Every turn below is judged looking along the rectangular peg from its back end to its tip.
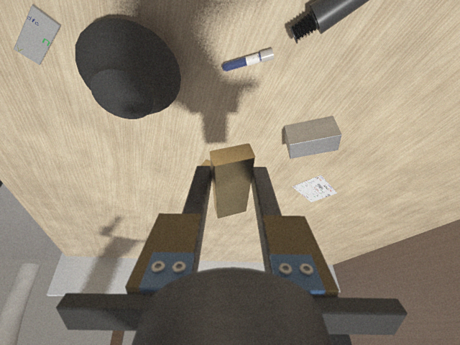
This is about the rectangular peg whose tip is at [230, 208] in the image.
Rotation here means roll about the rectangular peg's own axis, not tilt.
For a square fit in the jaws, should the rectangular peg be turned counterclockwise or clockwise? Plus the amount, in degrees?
Clockwise, 17 degrees

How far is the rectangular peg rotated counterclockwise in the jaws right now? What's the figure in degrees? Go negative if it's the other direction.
17
